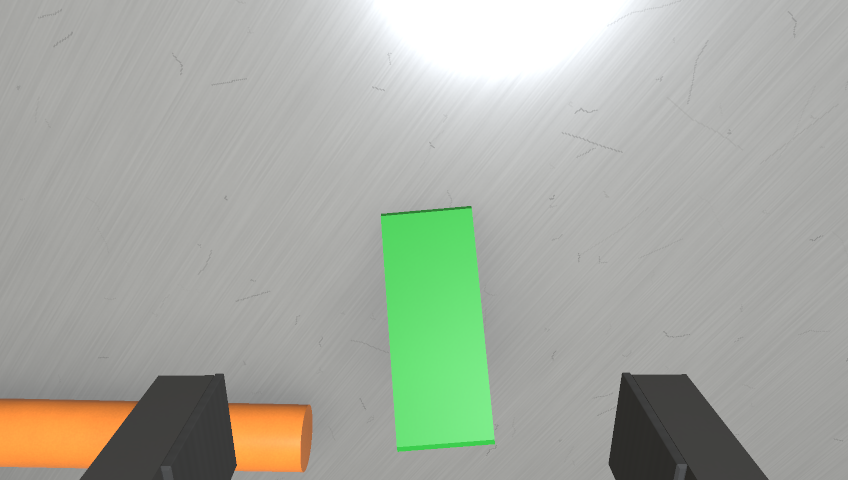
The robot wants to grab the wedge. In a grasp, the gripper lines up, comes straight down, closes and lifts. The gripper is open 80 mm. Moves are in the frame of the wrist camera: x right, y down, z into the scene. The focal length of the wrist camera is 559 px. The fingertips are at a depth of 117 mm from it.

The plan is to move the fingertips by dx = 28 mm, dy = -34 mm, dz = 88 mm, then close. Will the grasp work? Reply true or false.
false
